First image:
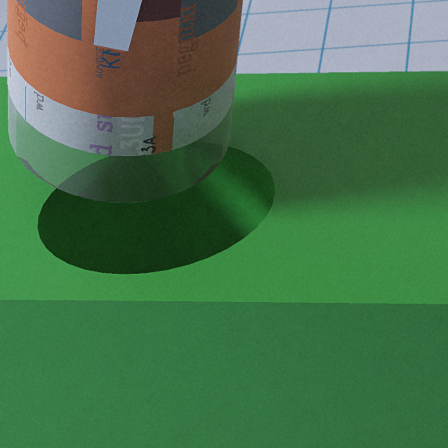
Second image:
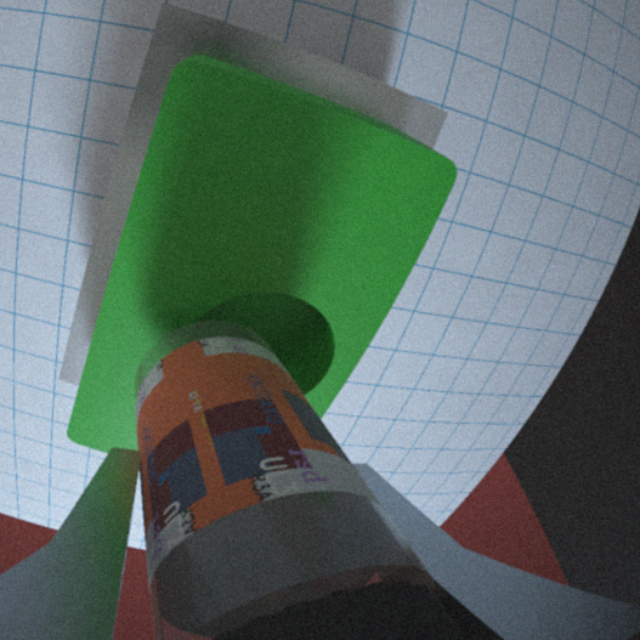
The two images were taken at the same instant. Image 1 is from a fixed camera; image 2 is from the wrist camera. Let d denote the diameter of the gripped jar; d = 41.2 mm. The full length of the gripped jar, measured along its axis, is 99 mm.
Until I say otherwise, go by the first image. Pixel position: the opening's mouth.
(156, 204)

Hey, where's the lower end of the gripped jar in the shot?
(119, 135)

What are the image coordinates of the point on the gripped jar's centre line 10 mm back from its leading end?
(121, 94)

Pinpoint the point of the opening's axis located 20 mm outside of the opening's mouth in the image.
(137, 110)

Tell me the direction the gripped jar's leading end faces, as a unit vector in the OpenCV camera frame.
[-0.13, 0.75, 0.65]

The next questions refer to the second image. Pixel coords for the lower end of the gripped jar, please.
(206, 383)

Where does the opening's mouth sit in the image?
(260, 356)

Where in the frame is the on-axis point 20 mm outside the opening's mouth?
(265, 403)

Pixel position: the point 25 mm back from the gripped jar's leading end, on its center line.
(224, 433)

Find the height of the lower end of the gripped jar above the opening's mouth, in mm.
6.9

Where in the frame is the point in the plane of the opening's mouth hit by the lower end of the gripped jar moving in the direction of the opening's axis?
(207, 368)

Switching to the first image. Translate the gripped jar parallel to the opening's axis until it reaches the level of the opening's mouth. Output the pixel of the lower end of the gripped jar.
(126, 166)

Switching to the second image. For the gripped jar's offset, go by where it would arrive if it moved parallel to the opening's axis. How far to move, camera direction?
3.9 mm toward the camera.

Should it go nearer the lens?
Yes

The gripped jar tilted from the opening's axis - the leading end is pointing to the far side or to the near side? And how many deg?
11 degrees to the far side

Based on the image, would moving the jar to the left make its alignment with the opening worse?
Yes

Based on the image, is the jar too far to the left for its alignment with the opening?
Yes

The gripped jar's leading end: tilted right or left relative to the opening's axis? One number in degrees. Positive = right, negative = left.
-12

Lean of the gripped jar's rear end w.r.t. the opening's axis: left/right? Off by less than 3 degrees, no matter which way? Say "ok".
right
